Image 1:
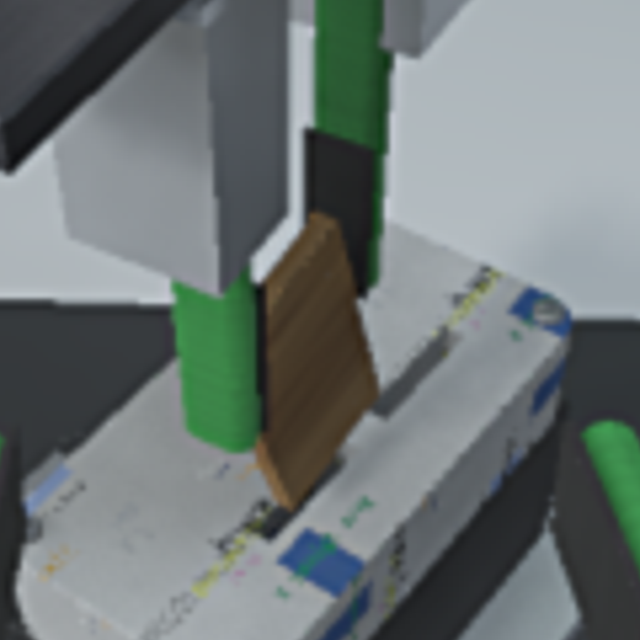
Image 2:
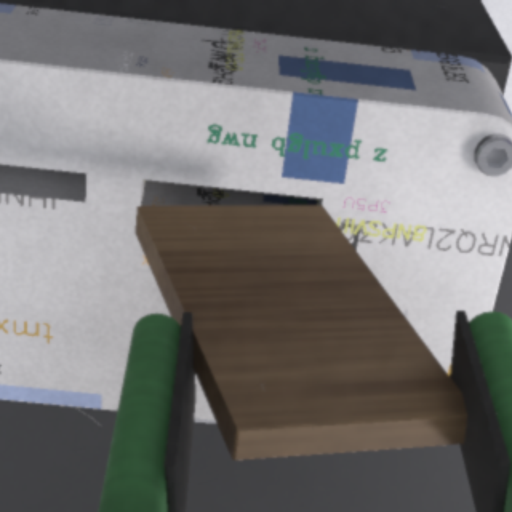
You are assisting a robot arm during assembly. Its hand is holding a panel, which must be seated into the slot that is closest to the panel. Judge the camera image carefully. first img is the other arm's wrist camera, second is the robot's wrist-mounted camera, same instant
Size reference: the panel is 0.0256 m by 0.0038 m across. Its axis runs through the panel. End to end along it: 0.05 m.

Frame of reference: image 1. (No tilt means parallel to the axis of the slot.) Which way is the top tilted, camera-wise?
Toward the camera.
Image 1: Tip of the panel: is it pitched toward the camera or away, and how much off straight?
Away, 14°
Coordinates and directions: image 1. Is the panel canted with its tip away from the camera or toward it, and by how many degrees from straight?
Tip away from the camera, 14°
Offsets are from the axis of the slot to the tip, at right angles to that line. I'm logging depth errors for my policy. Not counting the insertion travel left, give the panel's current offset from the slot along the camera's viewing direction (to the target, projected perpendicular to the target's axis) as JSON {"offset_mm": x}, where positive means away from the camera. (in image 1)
{"offset_mm": -2.4}
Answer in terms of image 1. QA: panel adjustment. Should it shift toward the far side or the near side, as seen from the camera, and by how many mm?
Far side, 2.4 mm
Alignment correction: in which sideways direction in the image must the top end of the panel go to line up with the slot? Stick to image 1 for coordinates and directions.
Right
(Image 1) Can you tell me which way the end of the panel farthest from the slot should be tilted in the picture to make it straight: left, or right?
Right
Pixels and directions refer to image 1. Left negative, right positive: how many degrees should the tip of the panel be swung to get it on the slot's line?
-9°
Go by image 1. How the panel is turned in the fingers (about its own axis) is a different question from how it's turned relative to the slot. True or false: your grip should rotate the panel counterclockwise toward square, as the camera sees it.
True
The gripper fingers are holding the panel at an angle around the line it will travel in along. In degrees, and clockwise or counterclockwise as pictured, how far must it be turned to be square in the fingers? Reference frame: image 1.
8 degrees, counterclockwise
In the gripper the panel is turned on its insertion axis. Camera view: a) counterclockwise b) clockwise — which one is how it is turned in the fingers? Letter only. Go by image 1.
b
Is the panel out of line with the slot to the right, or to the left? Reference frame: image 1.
right
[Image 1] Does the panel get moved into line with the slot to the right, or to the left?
left
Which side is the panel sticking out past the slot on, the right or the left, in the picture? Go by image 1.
right
